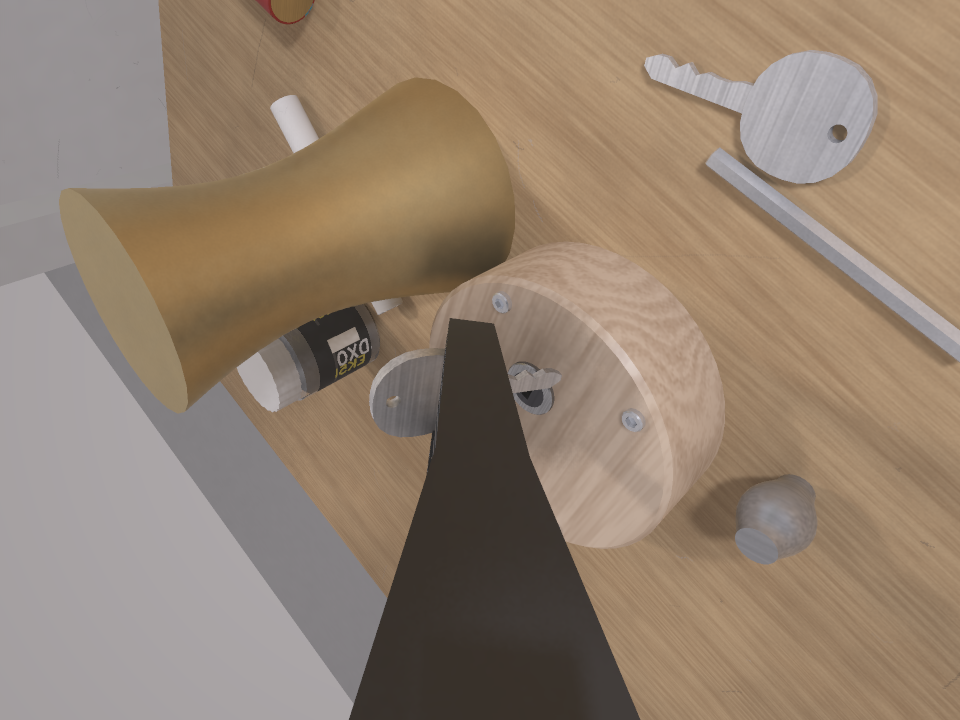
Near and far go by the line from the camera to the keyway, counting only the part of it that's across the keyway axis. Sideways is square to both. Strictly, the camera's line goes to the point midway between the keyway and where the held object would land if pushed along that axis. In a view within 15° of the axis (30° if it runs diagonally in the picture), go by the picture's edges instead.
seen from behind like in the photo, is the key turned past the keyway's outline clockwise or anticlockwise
anticlockwise

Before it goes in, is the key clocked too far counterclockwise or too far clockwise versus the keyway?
counterclockwise

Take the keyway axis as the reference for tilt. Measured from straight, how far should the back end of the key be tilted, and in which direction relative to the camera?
8°, toward the camera

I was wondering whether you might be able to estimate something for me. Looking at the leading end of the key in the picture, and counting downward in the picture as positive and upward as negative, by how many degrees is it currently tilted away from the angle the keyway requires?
+24°

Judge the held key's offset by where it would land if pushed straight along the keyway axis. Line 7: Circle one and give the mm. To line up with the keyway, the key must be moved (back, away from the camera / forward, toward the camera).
Back, away from the camera, 18.6 mm

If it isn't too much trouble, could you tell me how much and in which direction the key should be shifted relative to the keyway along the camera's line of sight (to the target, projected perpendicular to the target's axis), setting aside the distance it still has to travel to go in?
18.6 mm away from the camera
